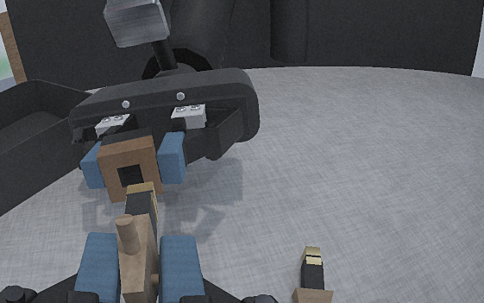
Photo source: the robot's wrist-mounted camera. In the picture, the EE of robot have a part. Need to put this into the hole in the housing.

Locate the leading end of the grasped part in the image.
(142, 193)

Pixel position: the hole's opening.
(130, 176)

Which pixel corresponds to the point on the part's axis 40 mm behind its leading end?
(139, 274)

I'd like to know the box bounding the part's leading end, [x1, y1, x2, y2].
[128, 181, 156, 205]

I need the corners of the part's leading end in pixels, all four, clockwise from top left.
(128, 185), (152, 181), (156, 201), (133, 205)

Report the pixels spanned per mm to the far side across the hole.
2.1

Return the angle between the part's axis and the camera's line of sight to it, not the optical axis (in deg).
32°

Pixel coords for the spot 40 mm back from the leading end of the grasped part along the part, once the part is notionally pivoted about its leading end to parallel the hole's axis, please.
(139, 275)

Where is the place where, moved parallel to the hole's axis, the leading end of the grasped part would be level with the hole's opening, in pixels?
(143, 175)

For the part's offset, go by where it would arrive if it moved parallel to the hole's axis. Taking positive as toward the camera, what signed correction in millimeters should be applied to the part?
-1.0 mm

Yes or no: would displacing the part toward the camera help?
No

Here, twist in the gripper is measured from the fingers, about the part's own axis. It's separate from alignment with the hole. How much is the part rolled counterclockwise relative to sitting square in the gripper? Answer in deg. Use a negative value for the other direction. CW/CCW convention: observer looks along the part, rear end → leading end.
13

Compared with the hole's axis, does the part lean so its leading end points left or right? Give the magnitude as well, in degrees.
0°

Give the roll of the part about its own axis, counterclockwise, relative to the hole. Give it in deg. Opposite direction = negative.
-1

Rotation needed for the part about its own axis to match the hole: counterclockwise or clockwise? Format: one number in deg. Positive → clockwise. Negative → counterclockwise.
-1

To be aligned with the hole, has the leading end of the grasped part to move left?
Yes

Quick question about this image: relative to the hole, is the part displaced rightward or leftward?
It's displaced rightward.

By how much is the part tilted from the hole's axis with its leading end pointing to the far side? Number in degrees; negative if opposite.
0

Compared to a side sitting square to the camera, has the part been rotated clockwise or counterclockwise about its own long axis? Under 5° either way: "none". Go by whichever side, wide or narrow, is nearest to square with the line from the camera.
Counterclockwise
